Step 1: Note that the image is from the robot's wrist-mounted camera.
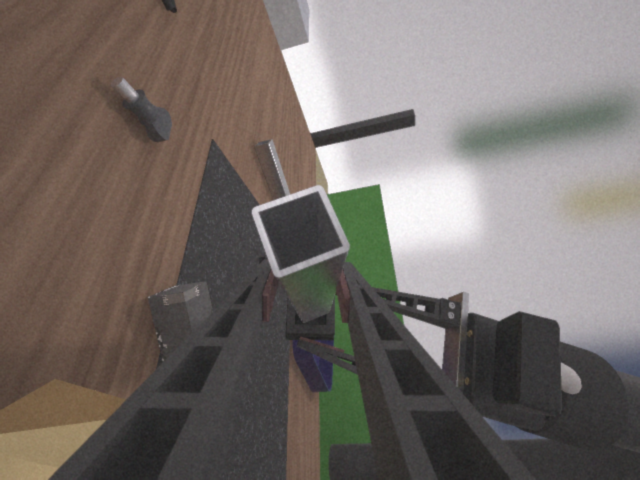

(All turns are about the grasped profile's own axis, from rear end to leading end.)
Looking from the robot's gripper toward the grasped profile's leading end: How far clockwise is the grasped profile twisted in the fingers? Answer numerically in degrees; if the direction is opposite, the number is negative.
-23
